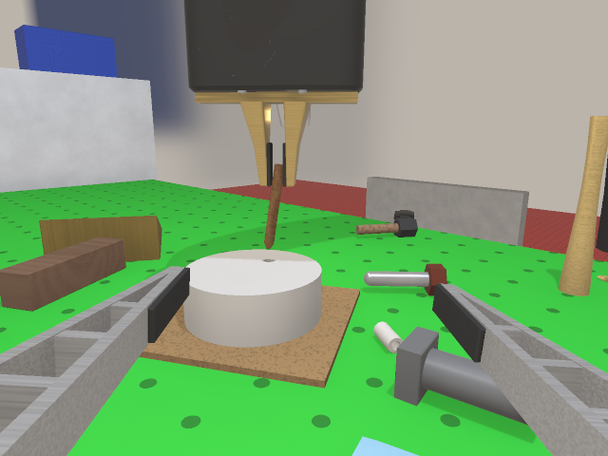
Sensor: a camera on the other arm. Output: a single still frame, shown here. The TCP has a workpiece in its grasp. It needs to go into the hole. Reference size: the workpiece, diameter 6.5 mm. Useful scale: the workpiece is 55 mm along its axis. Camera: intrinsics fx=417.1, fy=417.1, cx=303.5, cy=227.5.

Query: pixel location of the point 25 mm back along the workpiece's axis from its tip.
x=273, y=211
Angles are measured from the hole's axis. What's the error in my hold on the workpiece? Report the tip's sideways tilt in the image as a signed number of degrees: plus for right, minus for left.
-8°
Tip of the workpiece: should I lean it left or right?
Right.
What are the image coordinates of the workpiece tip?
x=268, y=248
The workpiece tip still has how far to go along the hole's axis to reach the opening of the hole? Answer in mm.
9 mm
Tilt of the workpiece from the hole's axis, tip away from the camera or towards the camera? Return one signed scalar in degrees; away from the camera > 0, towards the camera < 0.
2
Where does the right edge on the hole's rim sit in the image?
x=275, y=259
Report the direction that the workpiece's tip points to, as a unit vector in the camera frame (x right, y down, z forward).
[-0.15, 0.96, 0.24]
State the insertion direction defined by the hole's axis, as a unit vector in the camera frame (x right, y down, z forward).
[0.00, 0.97, 0.23]
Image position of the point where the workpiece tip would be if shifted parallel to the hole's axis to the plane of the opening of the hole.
x=268, y=261
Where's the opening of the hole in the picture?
x=269, y=260
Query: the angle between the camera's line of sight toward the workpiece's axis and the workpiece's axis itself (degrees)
72
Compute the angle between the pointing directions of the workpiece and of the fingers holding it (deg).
8
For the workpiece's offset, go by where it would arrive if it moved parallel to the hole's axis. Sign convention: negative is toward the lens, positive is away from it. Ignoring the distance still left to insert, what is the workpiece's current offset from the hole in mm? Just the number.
-3
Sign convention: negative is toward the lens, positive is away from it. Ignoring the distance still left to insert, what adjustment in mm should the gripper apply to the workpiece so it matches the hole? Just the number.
3
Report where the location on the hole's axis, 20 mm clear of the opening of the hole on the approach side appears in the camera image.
x=268, y=230
